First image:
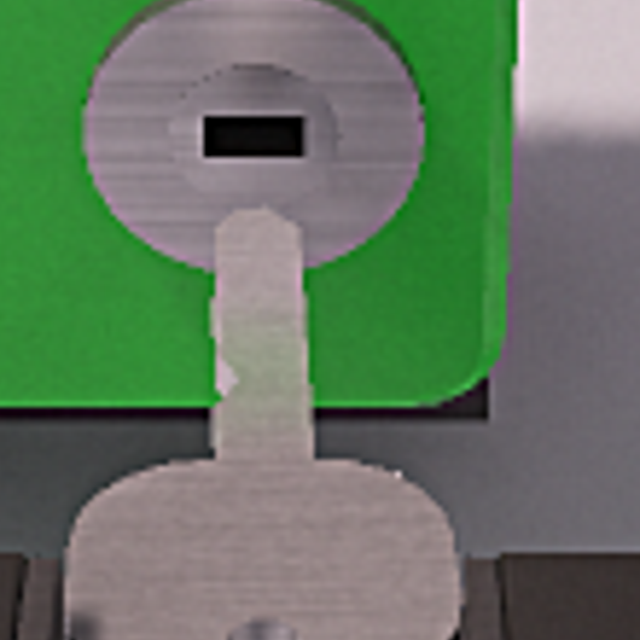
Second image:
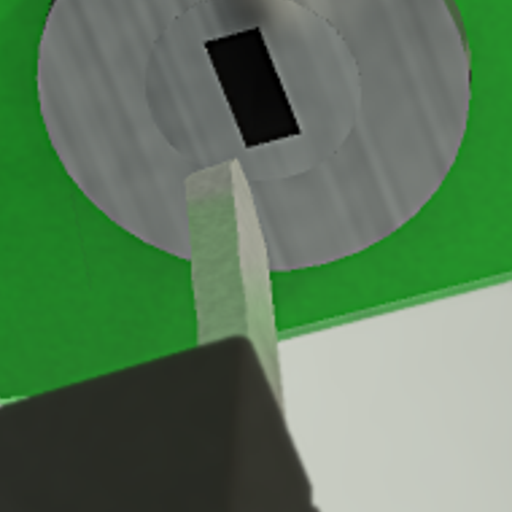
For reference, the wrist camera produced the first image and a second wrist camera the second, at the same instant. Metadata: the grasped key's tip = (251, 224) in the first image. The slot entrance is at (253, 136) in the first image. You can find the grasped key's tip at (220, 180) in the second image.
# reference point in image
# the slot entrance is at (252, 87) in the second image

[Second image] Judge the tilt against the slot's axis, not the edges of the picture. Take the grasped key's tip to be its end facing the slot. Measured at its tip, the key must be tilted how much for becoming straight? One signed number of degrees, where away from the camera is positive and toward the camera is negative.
-2°
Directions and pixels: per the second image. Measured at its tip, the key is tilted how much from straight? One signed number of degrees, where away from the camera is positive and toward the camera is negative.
+2°
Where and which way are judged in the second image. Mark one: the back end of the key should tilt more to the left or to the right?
left
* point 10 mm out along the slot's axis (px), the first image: (252, 216)
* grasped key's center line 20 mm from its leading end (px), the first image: (255, 374)
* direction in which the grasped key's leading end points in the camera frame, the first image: [-0.03, -0.29, 0.96]
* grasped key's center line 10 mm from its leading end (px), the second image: (230, 279)
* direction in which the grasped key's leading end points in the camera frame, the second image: [-0.08, -0.36, 0.93]
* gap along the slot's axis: 10 mm
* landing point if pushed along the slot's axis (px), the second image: (235, 91)
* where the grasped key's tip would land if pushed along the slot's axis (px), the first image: (253, 148)
